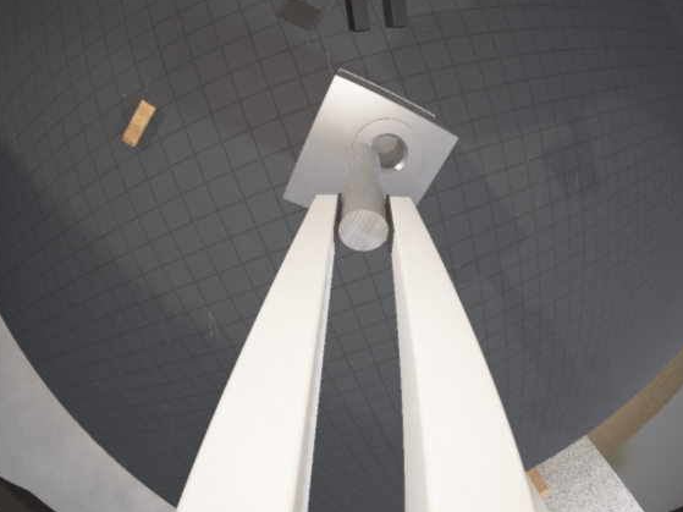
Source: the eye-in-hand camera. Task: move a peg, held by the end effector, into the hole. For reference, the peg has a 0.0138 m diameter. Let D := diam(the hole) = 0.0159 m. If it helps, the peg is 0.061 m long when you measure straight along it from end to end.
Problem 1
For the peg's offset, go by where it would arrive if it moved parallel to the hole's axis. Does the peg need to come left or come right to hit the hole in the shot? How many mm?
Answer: Right, 11 mm
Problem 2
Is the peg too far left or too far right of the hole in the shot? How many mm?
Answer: Left, 11 mm
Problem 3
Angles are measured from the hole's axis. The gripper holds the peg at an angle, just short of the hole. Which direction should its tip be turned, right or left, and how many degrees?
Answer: Left, 2 degrees
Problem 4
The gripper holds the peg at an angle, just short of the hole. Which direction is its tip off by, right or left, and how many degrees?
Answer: Right, 2 degrees
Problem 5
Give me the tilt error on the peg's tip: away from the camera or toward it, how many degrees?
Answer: Toward the camera, 2°
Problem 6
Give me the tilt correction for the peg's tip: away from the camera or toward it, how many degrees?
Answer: Away from the camera, 2°
